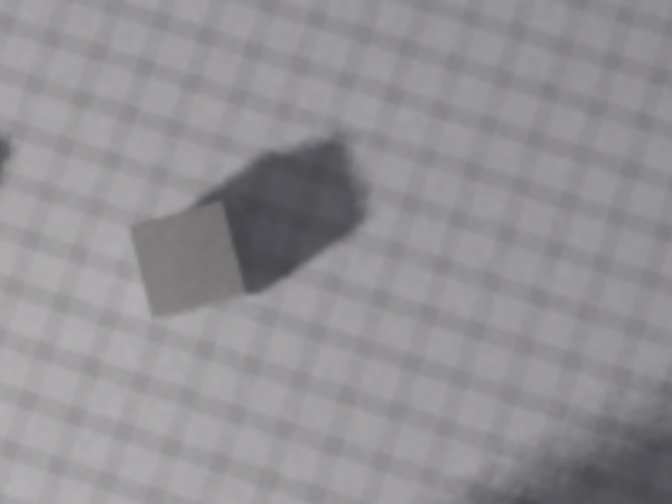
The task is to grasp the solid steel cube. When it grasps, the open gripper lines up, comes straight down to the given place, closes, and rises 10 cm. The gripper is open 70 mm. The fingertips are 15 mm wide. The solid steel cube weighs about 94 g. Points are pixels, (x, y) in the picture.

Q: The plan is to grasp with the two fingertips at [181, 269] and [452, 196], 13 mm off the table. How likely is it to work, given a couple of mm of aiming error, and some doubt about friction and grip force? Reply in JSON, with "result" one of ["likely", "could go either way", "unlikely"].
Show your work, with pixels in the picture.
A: Way in: a finger hits the solid steel cube at [177, 298].
Answer: {"result": "unlikely"}
